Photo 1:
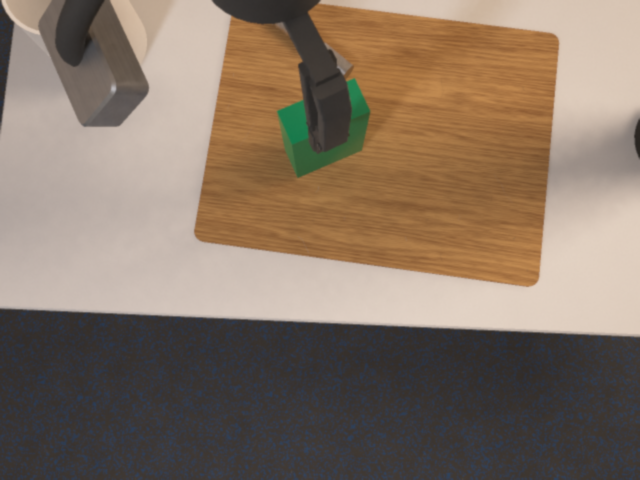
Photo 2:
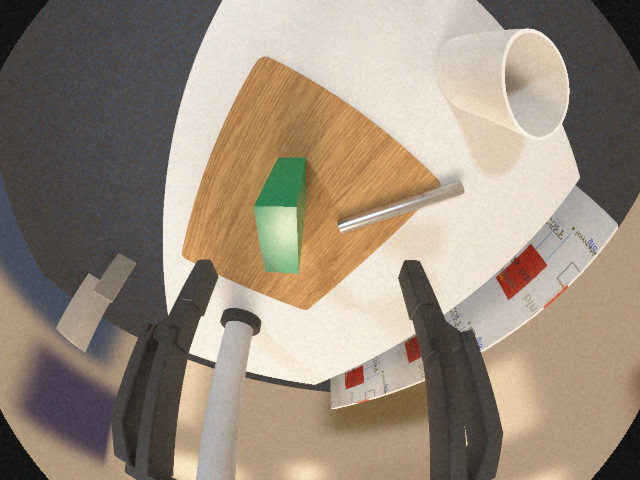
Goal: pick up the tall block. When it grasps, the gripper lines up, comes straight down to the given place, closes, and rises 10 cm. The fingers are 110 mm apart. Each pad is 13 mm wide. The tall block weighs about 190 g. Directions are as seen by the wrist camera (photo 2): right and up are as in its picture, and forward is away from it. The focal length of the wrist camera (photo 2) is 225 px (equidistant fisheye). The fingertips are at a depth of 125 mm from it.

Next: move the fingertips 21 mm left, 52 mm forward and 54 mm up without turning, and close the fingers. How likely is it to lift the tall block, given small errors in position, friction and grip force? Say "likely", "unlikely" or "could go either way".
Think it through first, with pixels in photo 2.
Open fingertips: (221, 197) and (351, 193)
Their height above the table: 75 mm
Way in: clear.
The fingers overlap it by 29 mm from their tips.
Width at the pads: 30 mm
Once gripped, the pads press on it head-on.
Weight: about 190 g
Center of mass: (286, 208), 30 mm horizontally from the middle of where it's gripped
The pads can hold that.
Answer: likely

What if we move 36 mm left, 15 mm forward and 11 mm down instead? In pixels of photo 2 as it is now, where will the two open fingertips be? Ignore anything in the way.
(182, 278) and (337, 284)

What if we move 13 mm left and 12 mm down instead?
(198, 285) and (378, 289)

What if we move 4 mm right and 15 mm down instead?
(222, 293) and (405, 294)

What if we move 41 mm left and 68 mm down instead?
(177, 357) and (328, 375)
